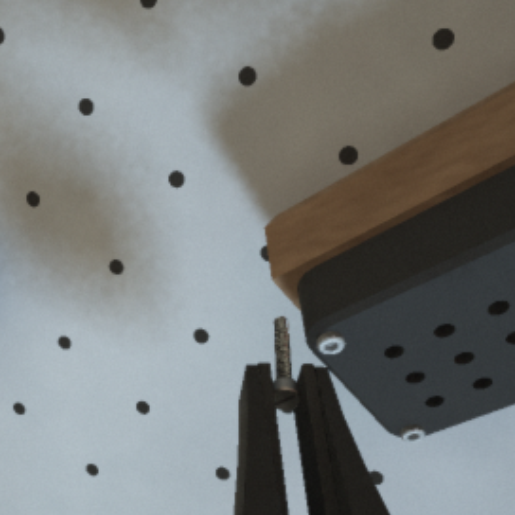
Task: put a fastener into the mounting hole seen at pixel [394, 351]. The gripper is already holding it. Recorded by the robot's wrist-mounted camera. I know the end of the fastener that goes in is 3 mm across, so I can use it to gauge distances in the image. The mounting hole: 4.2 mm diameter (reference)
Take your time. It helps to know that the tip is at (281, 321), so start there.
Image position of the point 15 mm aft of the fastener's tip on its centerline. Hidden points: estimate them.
(283, 370)

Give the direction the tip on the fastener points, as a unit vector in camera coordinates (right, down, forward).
[0.12, -0.63, 0.76]

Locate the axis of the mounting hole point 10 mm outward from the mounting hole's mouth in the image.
(404, 388)

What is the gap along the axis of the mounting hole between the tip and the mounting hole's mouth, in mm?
1.4 mm

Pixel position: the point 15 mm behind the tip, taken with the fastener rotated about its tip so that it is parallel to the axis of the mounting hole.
(289, 379)

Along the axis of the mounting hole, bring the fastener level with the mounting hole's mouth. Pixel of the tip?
(280, 316)

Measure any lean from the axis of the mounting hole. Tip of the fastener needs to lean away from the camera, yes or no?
No

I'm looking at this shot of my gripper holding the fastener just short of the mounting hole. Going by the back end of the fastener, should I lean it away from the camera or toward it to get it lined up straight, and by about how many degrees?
Away from the camera, 10°

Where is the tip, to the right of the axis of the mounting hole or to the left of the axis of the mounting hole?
left

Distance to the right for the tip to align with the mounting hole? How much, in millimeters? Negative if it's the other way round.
+20.9

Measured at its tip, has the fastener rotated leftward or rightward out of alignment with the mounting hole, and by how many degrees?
Rightward, 2°

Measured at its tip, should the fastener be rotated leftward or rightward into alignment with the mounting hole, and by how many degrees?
Leftward, 2°

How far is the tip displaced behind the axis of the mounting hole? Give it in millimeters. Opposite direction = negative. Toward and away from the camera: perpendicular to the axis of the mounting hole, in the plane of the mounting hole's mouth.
-18.1

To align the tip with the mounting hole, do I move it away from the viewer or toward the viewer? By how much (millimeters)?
away, 18.1 mm
